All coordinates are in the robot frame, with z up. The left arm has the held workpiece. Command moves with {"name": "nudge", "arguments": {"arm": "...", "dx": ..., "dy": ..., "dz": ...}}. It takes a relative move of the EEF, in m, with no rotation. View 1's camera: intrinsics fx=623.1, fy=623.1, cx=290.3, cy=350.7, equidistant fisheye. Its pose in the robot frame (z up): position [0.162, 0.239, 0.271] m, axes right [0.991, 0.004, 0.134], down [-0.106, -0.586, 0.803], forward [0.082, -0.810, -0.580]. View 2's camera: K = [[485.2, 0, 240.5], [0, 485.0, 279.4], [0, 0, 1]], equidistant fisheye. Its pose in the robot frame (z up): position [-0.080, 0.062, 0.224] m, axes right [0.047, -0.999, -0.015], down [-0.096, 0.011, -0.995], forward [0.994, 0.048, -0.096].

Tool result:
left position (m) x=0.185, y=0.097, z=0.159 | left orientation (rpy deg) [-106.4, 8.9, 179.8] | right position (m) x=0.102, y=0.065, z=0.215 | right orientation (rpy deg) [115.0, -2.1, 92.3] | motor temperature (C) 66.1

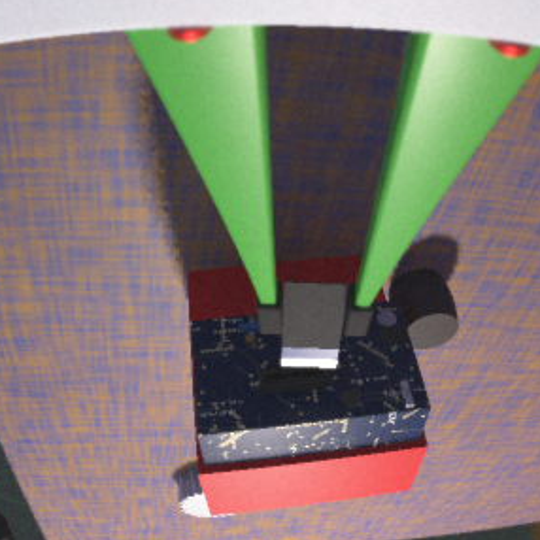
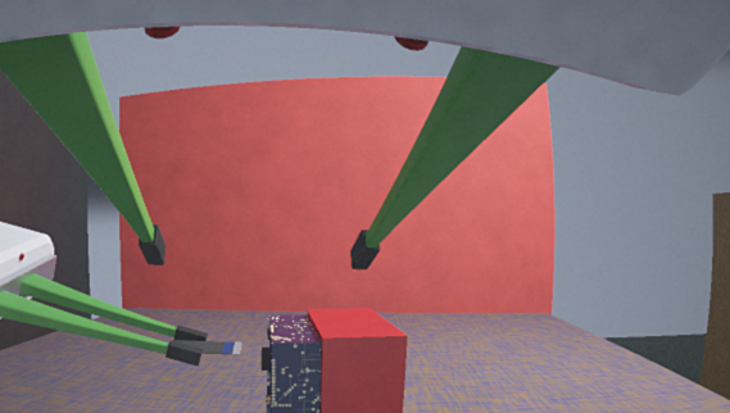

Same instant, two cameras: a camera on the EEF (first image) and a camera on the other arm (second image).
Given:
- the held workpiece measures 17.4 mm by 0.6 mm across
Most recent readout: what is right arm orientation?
[115.0, -2.1, 92.3]
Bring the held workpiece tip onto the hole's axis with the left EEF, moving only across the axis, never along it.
{"name": "nudge", "arguments": {"arm": "left", "dx": -0.004, "dy": 0.000, "dz": -0.005}}
